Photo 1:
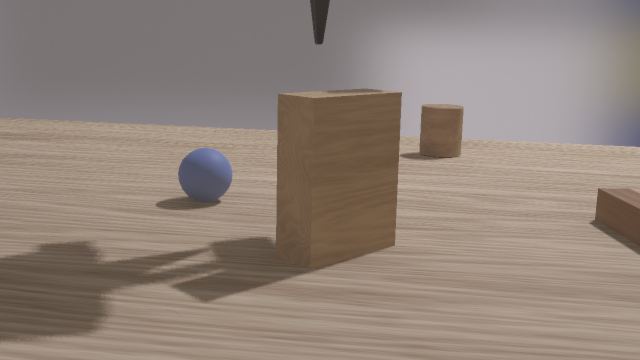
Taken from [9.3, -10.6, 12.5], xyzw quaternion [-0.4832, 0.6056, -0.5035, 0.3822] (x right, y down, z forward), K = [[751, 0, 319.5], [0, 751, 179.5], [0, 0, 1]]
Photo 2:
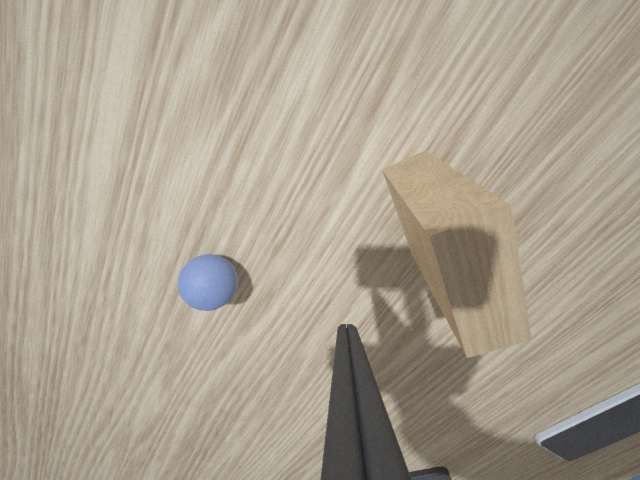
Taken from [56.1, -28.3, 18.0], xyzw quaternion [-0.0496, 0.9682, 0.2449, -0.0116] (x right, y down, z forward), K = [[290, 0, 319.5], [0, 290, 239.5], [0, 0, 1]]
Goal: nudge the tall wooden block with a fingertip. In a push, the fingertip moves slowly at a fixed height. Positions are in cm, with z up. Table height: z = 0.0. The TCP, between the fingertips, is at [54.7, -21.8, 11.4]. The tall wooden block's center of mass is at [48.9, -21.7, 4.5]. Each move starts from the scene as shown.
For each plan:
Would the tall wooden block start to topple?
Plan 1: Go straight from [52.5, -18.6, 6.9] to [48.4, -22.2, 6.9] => Yes.
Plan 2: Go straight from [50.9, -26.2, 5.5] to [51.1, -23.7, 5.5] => No.
